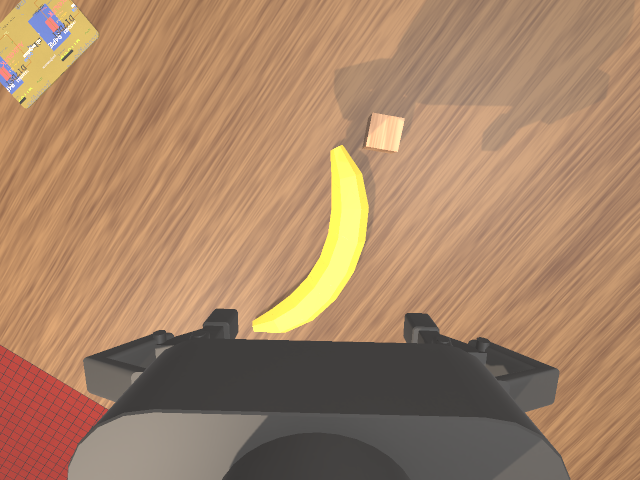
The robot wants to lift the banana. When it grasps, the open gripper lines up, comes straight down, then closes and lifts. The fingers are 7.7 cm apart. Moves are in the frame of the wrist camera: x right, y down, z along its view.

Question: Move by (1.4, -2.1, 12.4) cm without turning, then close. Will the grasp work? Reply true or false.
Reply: true

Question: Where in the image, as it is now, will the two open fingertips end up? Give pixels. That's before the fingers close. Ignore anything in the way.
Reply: (291, 259) and (382, 261)

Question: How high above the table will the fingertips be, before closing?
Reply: 0.6 cm
